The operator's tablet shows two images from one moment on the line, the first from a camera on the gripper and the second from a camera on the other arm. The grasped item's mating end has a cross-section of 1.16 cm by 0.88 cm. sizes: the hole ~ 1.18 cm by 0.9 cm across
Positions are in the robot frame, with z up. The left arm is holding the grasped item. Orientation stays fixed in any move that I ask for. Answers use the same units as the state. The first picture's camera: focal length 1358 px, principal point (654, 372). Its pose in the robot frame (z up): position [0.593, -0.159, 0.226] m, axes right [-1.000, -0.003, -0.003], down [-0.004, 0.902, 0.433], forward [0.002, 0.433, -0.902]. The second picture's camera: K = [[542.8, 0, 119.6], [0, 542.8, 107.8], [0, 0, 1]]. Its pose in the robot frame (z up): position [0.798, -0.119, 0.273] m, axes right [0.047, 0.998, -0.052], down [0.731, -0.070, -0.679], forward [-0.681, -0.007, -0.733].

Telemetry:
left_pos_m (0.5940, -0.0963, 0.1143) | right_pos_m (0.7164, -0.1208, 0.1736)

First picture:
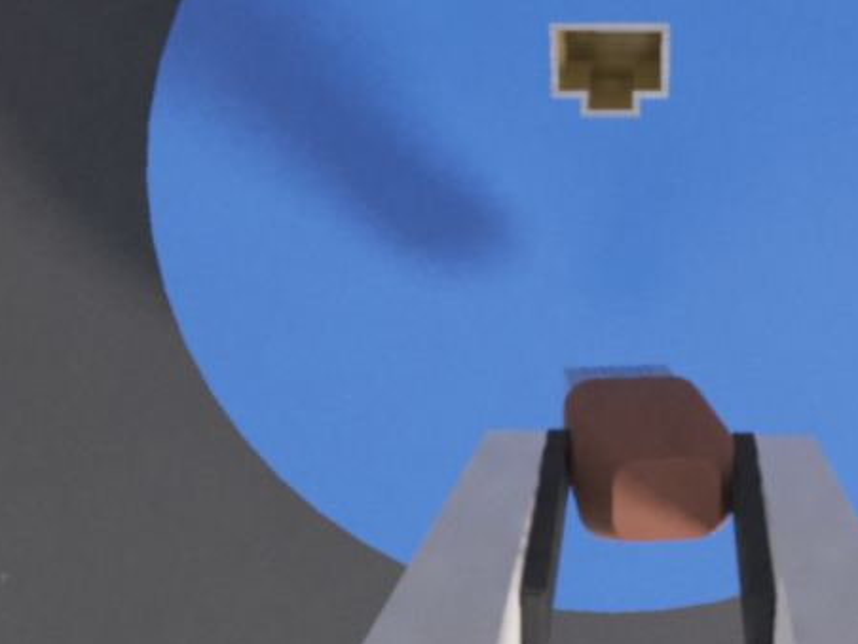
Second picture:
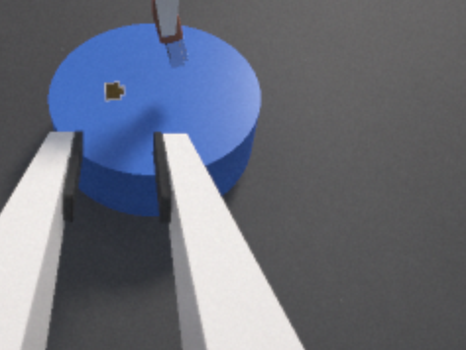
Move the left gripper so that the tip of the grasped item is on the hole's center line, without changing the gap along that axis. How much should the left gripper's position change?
(0.0008, -0.0333, 0.0000)

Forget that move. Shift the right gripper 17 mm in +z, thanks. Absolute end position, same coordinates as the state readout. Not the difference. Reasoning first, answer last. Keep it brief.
Now at (0.7164, -0.1208, 0.1736)
Move by (0.0000, 0.0000, 0.0170)
x: 0.7164 + 0.0000 = 0.7164
y: -0.1208 + 0.0000 = -0.1208
z: 0.1736 + 0.0170 = 0.1906
Final answer: (0.7164, -0.1208, 0.1906)
